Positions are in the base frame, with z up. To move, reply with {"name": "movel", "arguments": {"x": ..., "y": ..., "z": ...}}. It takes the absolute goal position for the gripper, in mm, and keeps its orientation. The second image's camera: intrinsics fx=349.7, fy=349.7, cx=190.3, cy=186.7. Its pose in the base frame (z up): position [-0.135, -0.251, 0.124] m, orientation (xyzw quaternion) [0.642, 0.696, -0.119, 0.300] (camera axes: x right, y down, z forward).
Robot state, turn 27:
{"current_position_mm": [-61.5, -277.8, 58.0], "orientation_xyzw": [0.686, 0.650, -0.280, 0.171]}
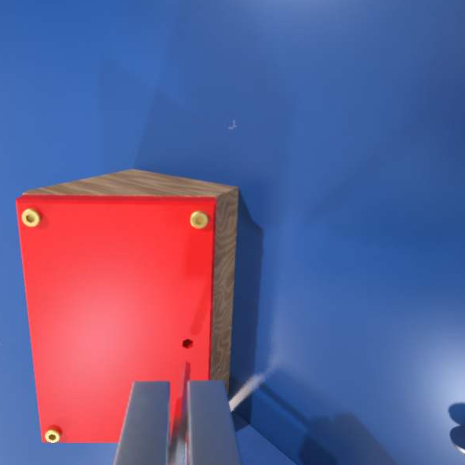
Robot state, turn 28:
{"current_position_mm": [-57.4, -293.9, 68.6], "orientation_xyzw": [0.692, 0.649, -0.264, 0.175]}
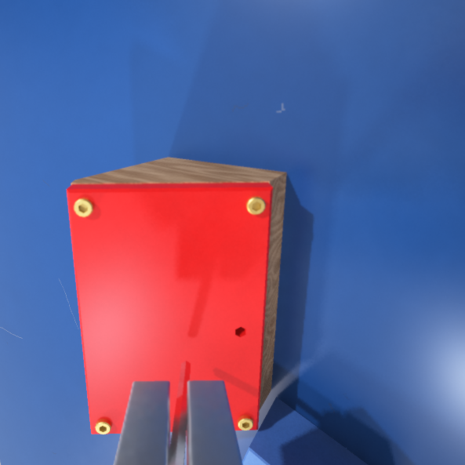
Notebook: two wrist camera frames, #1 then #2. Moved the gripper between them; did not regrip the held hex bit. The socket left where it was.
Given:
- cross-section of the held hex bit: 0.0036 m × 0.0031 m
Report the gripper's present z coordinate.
68.6

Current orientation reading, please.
[0.692, 0.649, -0.264, 0.175]

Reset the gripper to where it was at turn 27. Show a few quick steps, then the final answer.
Now at [-57.4, -293.9, 68.6]
Move by [-4.1, 16.1, -10.6]
x: -57.4 - 4.1 = -61.5
y: -293.9 + 16.1 = -277.8
z: 68.6 - 10.6 = 58.0
Answer: {"name": "movel", "arguments": {"x": -61.5, "y": -277.8, "z": 58.0}}

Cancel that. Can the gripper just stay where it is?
{"name": "movel", "arguments": {"x": -57.4, "y": -293.9, "z": 68.6}}
